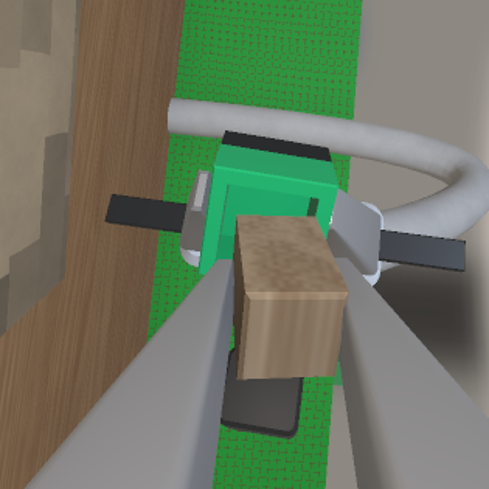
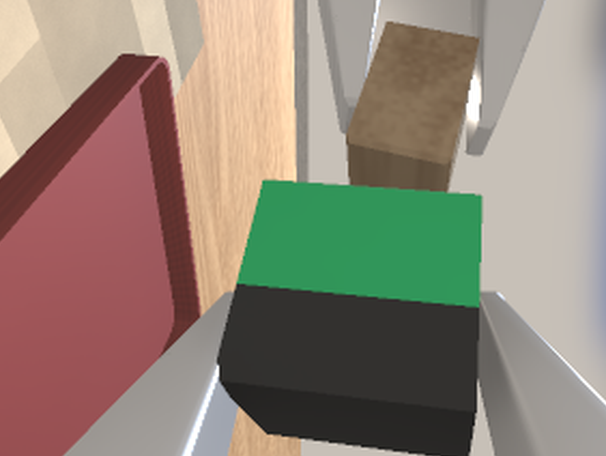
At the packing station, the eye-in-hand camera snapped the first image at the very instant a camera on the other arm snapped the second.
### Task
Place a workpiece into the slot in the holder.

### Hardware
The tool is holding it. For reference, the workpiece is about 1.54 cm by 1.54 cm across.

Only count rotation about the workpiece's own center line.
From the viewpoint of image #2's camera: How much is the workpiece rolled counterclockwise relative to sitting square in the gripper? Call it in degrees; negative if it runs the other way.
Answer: +6
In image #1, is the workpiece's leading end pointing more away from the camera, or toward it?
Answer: Away
